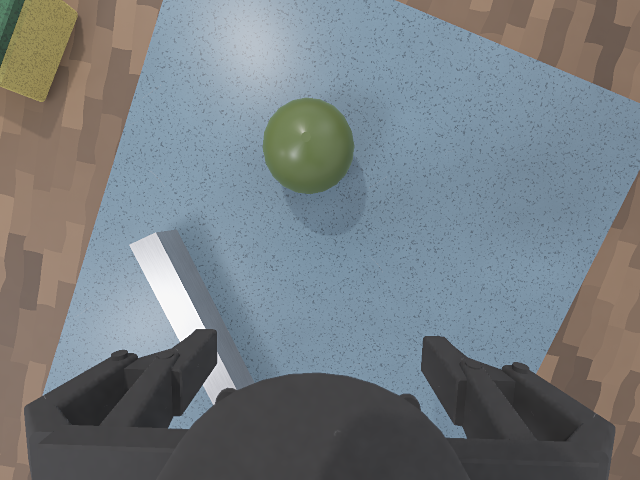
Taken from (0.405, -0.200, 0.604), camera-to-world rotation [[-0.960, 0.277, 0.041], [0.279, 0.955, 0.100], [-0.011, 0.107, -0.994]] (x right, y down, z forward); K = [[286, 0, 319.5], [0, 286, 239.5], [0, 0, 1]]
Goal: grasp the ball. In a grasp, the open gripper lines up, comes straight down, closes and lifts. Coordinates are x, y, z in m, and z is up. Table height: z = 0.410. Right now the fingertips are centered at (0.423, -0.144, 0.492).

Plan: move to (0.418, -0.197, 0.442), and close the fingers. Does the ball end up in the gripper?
No
